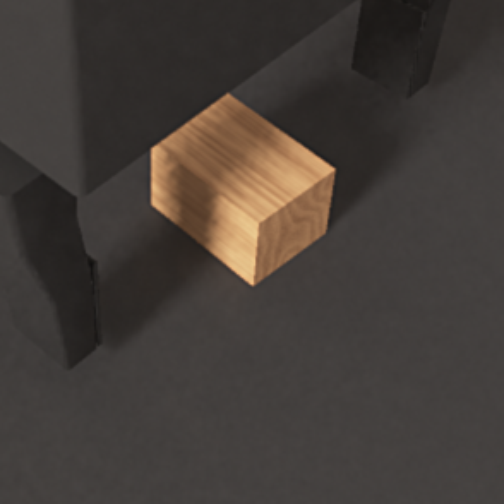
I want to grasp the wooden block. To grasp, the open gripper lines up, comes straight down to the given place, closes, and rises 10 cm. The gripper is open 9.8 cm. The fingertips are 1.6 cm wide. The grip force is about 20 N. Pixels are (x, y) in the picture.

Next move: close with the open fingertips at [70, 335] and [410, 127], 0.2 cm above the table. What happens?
It's held firmly, and lifts cleanly.
